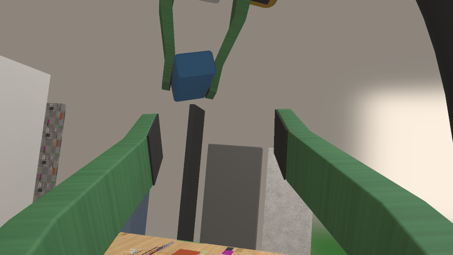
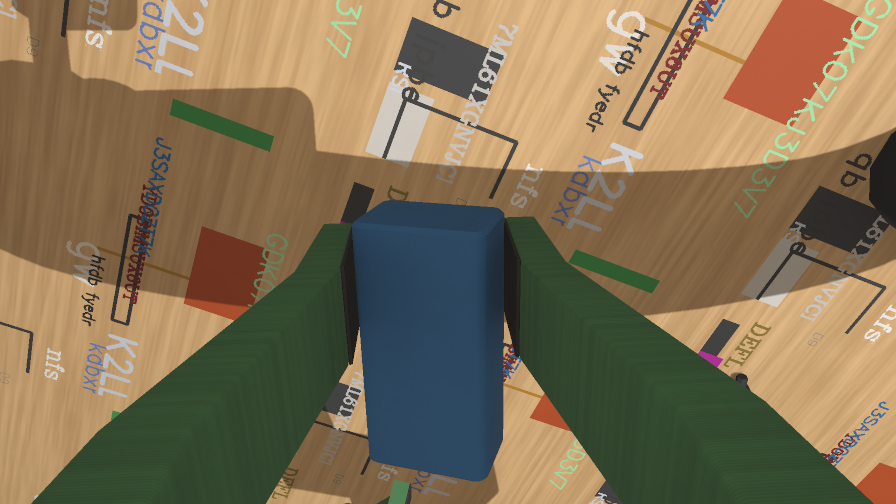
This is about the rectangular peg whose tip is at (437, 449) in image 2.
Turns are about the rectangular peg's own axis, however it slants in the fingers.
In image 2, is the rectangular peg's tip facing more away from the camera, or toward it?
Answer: Away

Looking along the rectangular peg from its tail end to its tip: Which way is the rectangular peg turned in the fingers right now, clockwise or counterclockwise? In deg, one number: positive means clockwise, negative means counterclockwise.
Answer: +20
